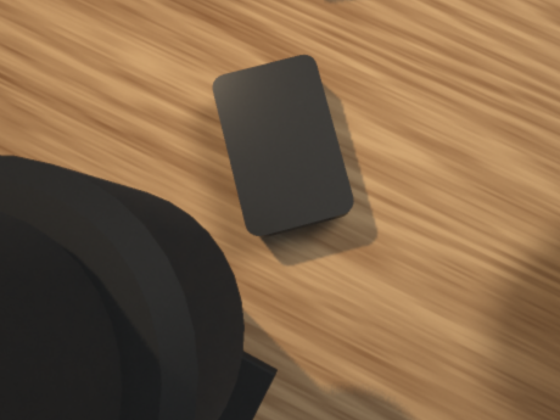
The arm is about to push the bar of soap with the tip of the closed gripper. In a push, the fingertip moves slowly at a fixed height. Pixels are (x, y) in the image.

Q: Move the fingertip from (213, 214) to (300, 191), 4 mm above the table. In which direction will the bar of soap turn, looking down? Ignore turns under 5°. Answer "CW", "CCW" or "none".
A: CCW
